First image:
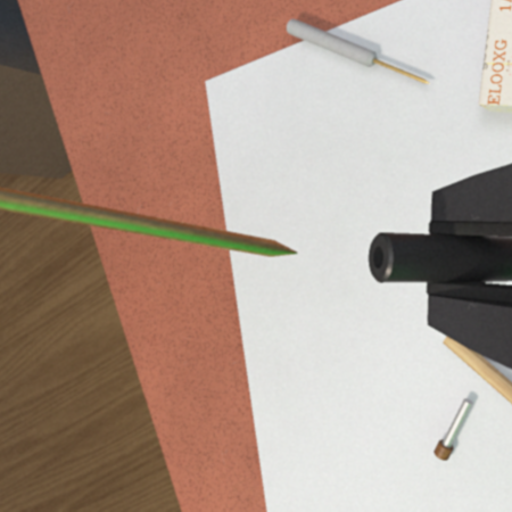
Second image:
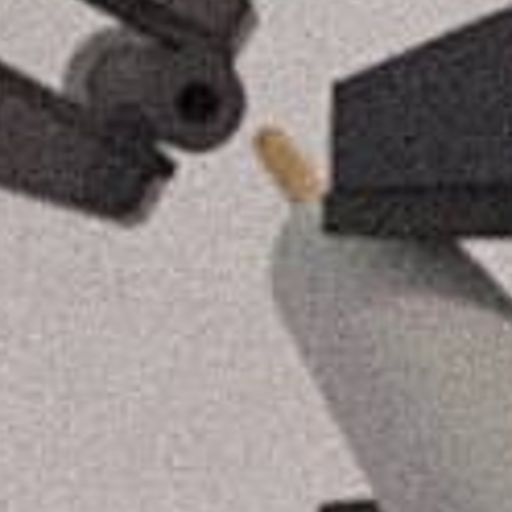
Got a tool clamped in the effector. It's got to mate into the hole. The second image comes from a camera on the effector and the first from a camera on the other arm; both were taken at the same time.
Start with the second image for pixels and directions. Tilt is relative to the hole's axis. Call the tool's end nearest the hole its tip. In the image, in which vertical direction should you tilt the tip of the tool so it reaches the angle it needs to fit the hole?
Down
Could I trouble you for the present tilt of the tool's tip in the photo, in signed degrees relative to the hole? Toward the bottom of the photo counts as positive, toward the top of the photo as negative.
-7°
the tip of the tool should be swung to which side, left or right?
left
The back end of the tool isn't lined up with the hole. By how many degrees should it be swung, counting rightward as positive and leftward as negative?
+6°
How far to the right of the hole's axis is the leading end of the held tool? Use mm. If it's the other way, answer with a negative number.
2
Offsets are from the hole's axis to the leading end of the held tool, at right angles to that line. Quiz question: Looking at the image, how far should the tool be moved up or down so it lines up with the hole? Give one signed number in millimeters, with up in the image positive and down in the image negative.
+1 mm
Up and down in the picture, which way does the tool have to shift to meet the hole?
Up
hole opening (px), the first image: (378, 257)
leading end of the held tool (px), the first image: (297, 253)
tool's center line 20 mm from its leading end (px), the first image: (129, 222)
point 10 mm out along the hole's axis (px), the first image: (306, 256)
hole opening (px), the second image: (198, 103)
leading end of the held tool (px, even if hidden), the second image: (263, 133)
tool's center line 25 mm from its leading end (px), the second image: (323, 217)
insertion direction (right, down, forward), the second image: [-0.22, -0.08, 0.97]
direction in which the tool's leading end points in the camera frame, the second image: [-0.11, -0.20, 0.97]
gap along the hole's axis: 10 mm
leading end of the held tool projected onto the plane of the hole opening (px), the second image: (226, 125)
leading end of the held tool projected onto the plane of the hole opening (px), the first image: (370, 254)
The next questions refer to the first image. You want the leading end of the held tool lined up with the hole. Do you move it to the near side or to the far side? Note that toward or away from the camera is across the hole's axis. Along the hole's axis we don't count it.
near side
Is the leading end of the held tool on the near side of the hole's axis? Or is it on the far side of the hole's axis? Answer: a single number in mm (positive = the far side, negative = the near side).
2
